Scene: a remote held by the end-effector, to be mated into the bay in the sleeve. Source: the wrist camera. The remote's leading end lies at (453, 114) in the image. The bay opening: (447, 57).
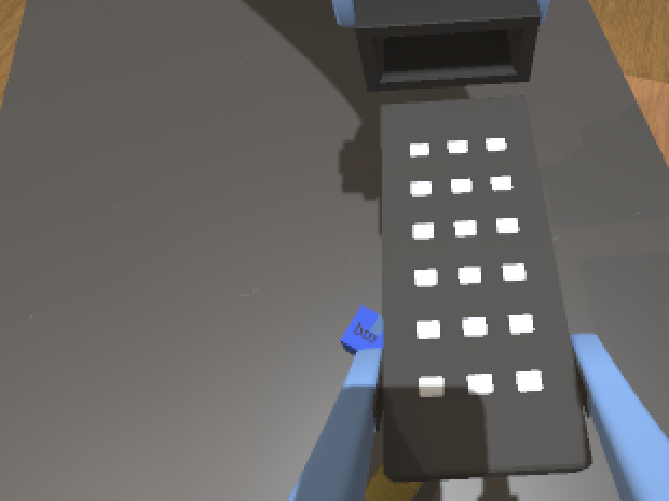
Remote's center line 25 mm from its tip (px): (459, 188)
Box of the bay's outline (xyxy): [376, 32, 518, 79]
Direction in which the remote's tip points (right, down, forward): [-0.05, -0.85, 0.52]
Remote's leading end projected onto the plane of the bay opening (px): (448, 59)
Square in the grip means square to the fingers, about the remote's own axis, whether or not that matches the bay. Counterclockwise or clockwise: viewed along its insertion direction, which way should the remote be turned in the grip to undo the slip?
It should be turned counterclockwise in the grip.
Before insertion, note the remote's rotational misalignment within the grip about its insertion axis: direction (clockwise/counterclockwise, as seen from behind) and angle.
Clockwise, 3.3°
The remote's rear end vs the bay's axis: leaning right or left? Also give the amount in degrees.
0.2 degrees right
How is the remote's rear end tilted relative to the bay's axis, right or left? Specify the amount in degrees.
0.2 degrees right
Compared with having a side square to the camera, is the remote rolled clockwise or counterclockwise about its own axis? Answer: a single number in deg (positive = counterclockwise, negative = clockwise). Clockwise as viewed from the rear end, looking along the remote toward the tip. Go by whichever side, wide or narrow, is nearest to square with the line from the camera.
-3.3
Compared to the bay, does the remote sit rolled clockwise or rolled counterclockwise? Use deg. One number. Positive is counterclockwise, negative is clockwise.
0.0
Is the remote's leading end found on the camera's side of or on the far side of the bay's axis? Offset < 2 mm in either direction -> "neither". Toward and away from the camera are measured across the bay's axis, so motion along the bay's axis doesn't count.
neither
